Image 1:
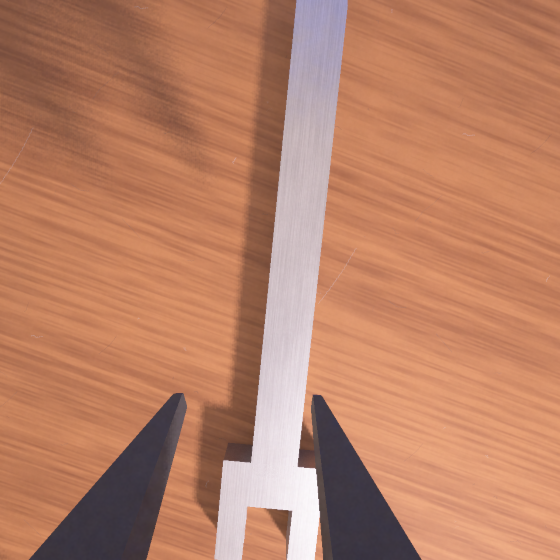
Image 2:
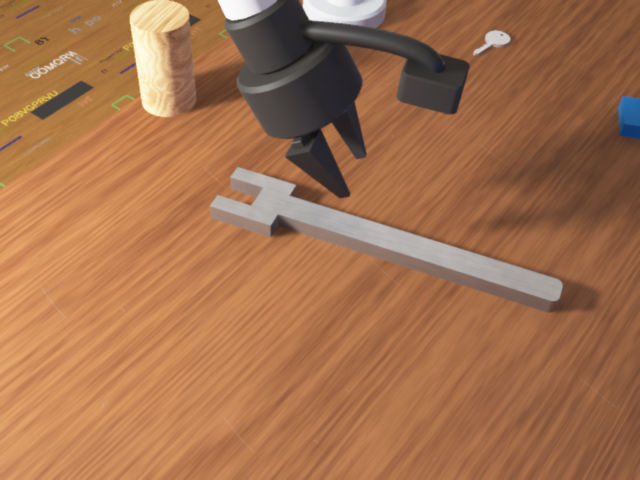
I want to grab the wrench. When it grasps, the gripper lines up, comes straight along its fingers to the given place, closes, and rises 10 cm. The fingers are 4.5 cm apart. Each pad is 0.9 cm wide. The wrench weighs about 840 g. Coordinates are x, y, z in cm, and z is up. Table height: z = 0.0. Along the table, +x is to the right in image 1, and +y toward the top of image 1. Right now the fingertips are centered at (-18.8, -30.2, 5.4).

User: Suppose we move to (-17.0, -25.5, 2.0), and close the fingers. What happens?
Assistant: The fingers miss it, and close on air.

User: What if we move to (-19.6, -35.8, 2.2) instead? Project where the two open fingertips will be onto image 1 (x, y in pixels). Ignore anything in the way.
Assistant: (192, 477) and (285, 478)
